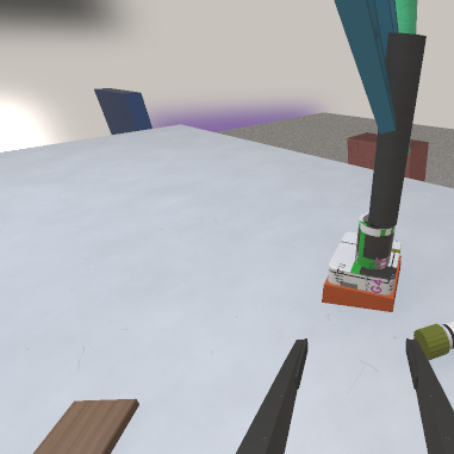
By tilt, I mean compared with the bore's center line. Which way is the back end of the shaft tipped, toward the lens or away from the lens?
Away from the lens
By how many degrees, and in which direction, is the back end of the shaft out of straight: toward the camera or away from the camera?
2°, away from the camera
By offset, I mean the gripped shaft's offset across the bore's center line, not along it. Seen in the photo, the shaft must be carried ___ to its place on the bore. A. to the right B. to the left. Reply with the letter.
B
